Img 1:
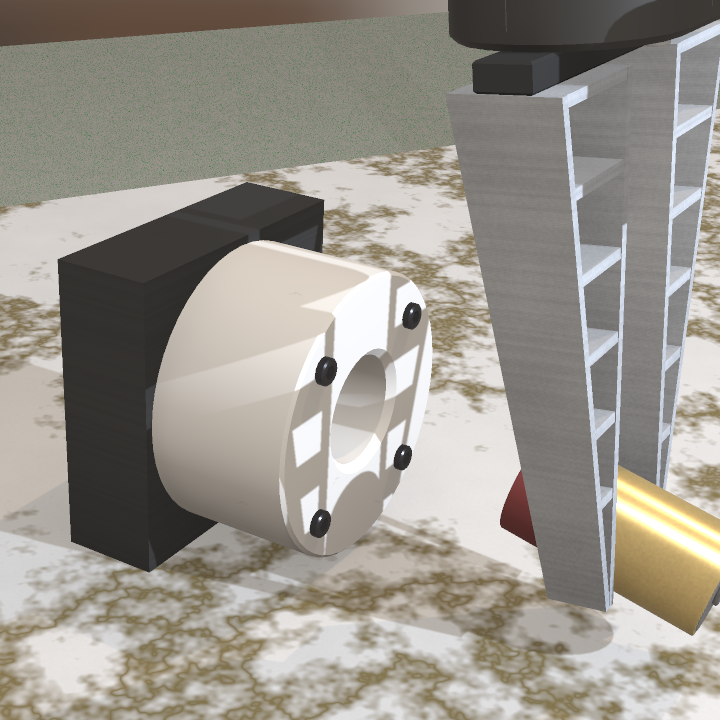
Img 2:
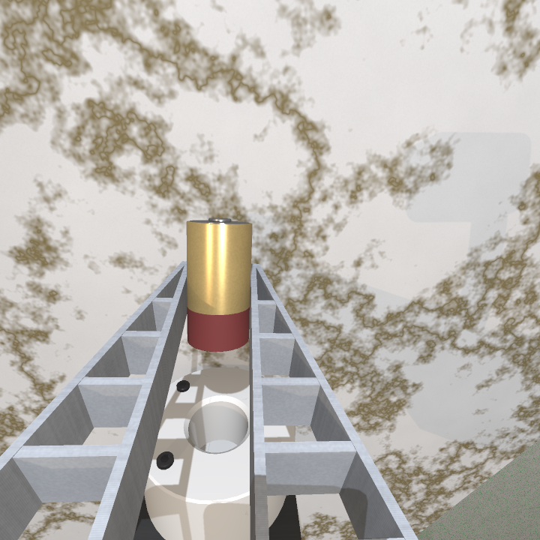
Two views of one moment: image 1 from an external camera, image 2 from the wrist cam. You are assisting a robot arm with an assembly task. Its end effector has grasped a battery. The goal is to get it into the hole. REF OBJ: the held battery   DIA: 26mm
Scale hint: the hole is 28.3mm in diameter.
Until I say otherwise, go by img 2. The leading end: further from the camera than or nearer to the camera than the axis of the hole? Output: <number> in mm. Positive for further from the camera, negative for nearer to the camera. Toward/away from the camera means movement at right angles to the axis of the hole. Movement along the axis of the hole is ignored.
4.8
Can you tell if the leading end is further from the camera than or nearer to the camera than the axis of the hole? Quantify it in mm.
4.8 mm further
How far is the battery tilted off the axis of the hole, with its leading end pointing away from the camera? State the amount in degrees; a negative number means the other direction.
-13.6
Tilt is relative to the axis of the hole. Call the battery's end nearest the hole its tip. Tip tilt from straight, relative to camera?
13.6° toward the camera.
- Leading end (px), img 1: (527, 478)
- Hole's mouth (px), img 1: (364, 411)
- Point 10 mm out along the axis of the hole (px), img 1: (399, 422)
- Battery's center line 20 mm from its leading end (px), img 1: (602, 520)
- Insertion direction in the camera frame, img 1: [-0.86, -0.25, 0.45]
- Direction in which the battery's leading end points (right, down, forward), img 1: [-0.83, -0.45, 0.33]
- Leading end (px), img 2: (218, 339)
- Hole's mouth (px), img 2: (218, 421)
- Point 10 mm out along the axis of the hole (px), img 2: (218, 406)
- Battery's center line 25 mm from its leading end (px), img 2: (219, 282)
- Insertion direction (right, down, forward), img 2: [-0.07, 0.91, 0.41]
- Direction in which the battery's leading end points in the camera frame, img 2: [-0.04, 0.98, 0.19]
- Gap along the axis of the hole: 44.5 mm
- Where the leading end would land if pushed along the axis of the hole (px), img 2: (218, 413)
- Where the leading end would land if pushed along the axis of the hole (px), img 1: (364, 428)
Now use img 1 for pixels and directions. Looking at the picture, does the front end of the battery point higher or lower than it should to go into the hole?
higher
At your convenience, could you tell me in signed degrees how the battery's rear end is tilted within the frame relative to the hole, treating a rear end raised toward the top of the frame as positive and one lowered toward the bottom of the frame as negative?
-11.6°
